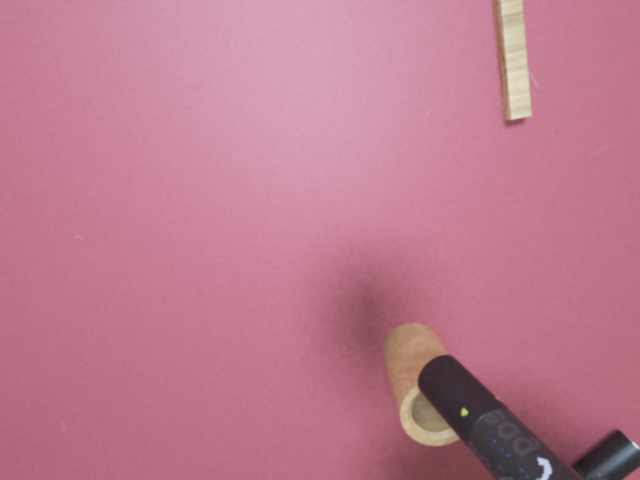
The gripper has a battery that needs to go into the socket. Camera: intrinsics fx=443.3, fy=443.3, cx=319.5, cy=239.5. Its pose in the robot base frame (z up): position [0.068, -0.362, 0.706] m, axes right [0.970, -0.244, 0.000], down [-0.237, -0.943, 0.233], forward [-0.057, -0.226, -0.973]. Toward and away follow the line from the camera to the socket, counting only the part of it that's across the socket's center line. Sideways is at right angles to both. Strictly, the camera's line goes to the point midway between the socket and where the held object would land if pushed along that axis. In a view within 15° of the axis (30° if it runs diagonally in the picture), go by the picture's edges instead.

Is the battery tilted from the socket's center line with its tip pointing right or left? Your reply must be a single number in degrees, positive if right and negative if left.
-15

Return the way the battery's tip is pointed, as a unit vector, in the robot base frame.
[-0.30, 0.20, -0.93]

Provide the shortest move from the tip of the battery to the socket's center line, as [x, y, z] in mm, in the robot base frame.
[-1.0, -20.0, 0.0]

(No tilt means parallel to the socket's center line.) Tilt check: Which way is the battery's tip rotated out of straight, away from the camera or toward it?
The tip is rotated 15° toward the camera.

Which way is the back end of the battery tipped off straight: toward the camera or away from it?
The back end is tipped away from the camera.

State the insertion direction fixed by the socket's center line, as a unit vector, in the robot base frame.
[0.00, 0.00, -1.00]

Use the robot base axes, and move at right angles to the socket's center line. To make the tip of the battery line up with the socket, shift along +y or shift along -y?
-y

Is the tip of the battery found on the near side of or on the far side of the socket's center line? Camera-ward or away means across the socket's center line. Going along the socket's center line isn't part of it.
near side
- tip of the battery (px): [437, 374]
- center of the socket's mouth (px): [438, 412]
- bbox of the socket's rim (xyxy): [412, 389, 463, 435]
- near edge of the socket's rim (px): [428, 392]
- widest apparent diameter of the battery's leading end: 48 px
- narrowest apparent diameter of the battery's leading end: 33 px
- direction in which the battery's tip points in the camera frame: [-0.34, -0.34, 0.88]
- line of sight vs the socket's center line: 37°
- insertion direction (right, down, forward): [0.00, -0.23, 0.97]
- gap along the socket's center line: 10.0 mm
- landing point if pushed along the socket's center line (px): [429, 358]
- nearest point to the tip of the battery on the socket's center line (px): [446, 432]
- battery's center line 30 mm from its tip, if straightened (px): [471, 443]
